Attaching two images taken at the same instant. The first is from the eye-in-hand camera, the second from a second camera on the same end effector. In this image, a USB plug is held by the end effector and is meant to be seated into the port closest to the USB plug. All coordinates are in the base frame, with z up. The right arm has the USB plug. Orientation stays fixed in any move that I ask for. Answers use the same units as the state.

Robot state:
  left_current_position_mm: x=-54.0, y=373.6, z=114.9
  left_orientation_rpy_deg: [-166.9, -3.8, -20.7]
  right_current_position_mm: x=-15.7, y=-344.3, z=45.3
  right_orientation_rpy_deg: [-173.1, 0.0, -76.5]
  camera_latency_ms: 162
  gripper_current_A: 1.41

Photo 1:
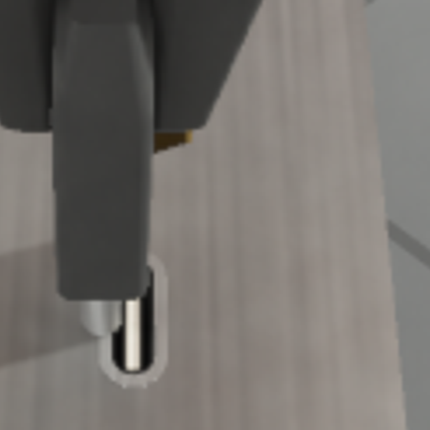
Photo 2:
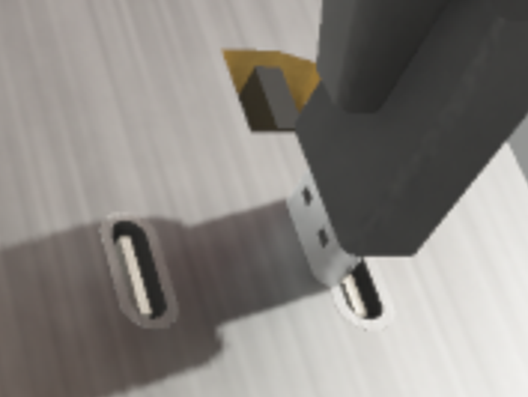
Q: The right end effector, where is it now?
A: x=-15.7, y=-344.3, z=45.3
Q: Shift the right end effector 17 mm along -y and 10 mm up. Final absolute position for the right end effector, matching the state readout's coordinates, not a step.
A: x=-15.7, y=-361.3, z=55.3
